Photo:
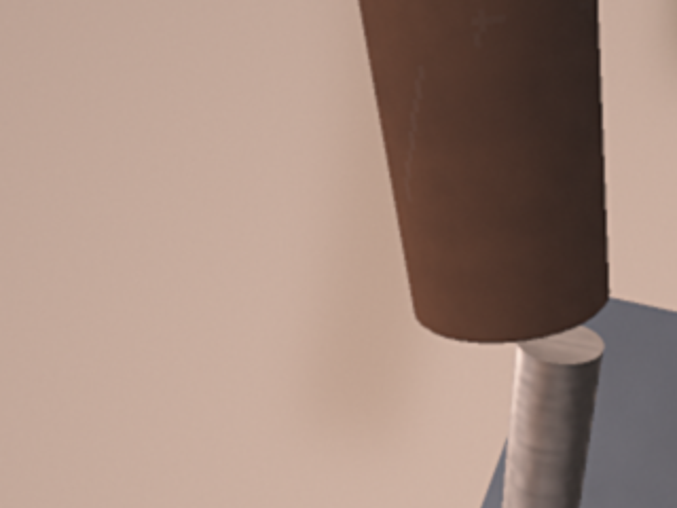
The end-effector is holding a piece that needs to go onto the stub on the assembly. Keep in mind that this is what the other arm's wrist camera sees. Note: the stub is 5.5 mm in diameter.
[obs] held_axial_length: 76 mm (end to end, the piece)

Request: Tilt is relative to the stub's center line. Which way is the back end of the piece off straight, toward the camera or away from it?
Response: Away from the camera, by 4°.
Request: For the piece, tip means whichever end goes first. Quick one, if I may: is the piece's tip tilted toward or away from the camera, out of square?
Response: Toward
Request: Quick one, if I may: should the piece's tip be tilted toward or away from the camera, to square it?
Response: Away
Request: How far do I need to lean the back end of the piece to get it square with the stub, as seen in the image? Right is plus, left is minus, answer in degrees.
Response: 10°
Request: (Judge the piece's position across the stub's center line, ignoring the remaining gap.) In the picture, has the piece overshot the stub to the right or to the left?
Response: It has overshot to the left.
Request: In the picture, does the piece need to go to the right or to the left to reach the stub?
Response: It needs to go to the right.
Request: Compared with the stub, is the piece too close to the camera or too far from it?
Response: Too close
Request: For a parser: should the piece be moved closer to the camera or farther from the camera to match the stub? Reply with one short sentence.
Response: It should be moved farther from the camera.
